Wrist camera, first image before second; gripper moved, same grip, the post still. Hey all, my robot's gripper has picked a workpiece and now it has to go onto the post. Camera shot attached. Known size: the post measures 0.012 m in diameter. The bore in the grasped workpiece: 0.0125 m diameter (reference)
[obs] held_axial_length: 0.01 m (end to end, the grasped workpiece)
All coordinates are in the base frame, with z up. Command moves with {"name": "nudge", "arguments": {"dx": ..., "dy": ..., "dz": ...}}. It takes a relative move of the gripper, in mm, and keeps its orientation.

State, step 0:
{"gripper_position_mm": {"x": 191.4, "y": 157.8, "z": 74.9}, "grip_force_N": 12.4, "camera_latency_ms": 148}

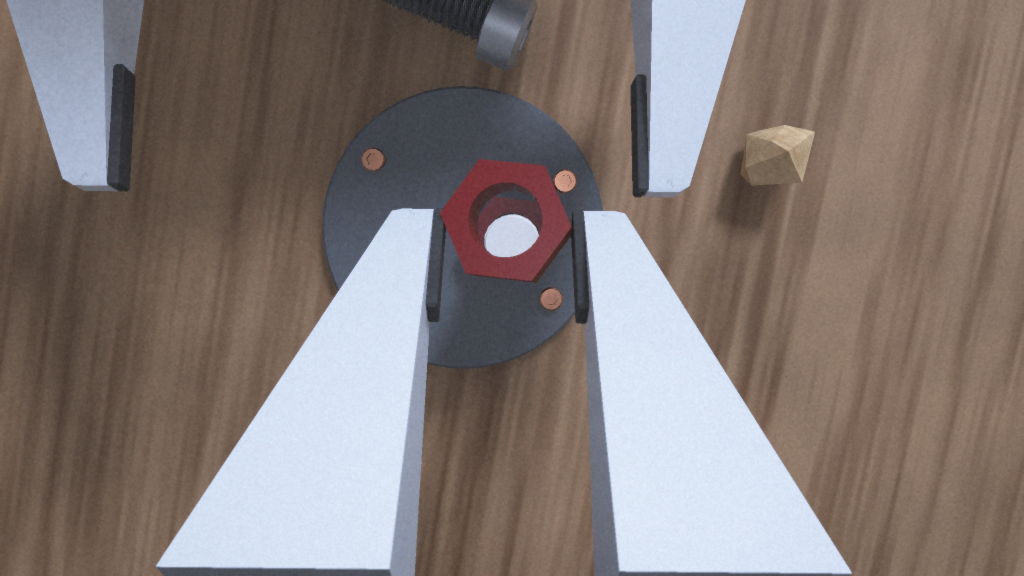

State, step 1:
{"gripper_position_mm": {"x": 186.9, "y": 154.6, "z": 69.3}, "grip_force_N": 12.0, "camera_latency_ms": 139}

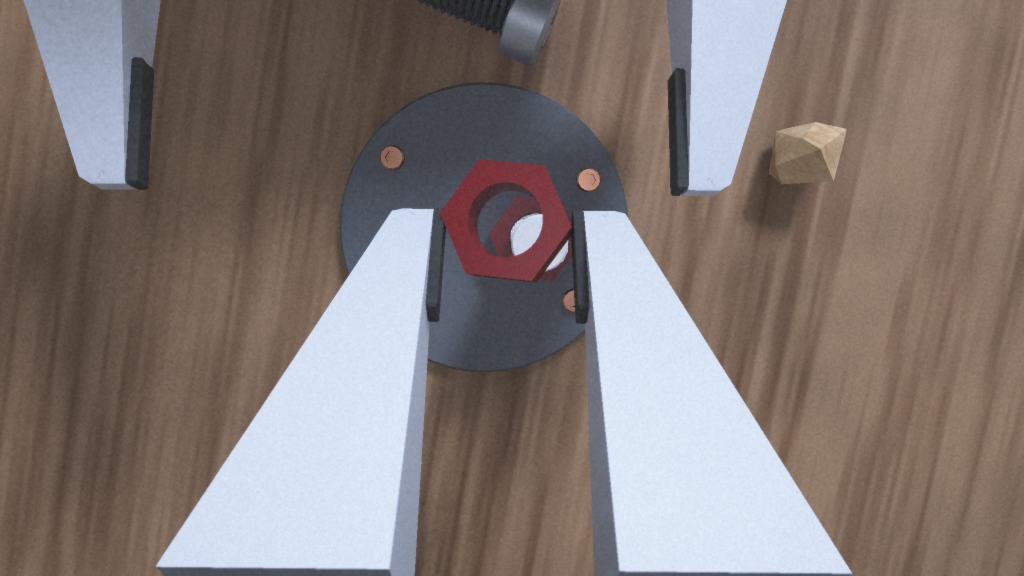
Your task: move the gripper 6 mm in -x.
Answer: {"name": "nudge", "arguments": {"dx": -6.0, "dy": 0.0, "dz": 0.0}}

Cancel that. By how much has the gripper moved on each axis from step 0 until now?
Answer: {"x": -4.5, "y": -3.2, "z": -5.6}
